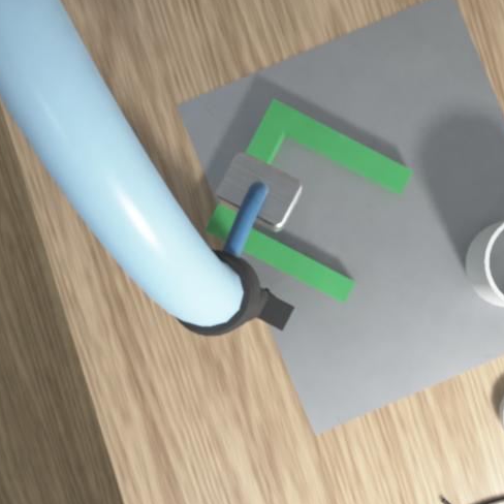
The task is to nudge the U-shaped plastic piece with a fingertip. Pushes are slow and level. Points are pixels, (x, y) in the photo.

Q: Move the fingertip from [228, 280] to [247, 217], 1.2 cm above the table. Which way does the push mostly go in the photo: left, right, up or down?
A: up

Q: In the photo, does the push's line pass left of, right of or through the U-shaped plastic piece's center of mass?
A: Left of it

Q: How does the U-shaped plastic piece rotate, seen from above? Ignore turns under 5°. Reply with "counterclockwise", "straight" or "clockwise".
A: clockwise
